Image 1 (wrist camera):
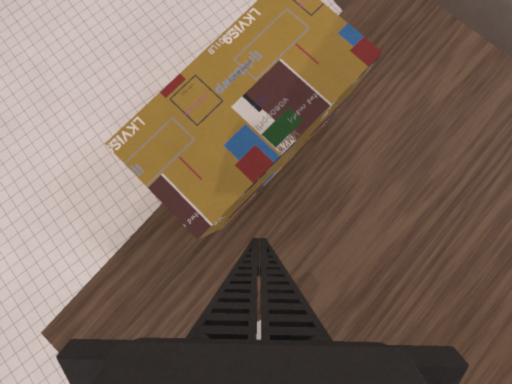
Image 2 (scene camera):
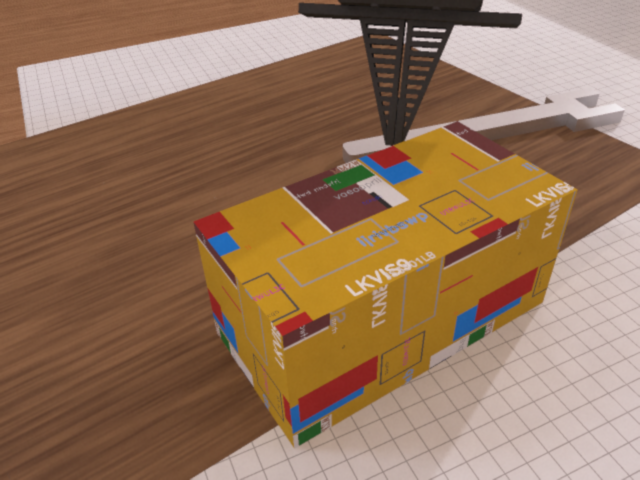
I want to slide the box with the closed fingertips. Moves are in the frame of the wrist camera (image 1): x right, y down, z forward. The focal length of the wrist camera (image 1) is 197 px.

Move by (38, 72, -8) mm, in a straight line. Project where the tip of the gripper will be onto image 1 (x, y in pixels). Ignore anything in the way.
(318, 354)

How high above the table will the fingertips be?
55 mm

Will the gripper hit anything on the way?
No
